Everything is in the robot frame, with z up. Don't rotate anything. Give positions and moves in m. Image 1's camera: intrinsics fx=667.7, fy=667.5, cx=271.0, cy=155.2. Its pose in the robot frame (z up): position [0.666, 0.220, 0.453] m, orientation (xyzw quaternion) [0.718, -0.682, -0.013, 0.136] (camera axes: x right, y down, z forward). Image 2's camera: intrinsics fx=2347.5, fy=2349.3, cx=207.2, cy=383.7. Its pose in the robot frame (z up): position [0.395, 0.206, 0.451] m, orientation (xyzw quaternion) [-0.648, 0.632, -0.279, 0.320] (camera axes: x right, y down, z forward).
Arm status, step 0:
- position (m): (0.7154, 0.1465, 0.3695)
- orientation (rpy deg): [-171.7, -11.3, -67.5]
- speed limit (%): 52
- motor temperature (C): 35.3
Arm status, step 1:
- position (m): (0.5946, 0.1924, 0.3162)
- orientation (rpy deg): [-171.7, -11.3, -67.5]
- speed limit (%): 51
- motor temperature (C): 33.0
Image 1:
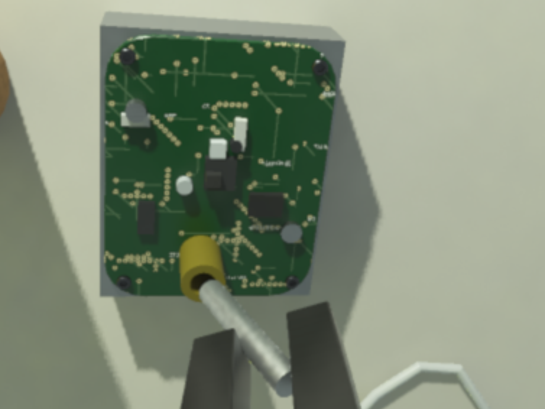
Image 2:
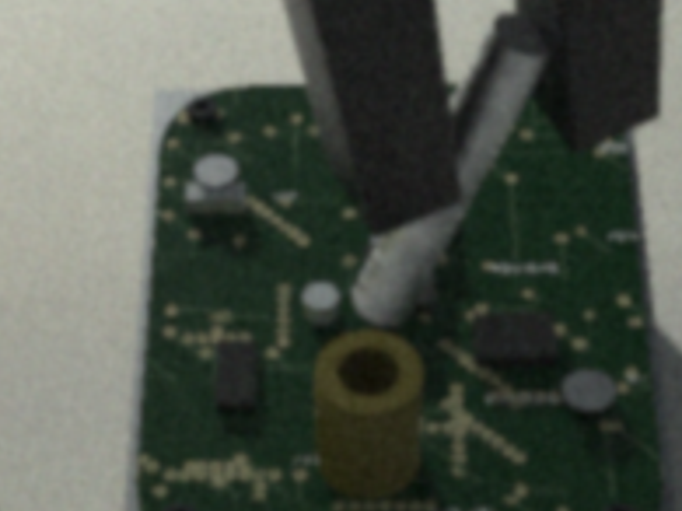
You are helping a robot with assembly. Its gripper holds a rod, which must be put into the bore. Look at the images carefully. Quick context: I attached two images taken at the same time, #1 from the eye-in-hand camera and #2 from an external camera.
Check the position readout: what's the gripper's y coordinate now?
0.1924 m
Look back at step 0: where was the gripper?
(0.7154, 0.1465, 0.3695)
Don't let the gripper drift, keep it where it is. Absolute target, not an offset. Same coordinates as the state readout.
(0.5946, 0.1924, 0.3162)
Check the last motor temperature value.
33.0 C
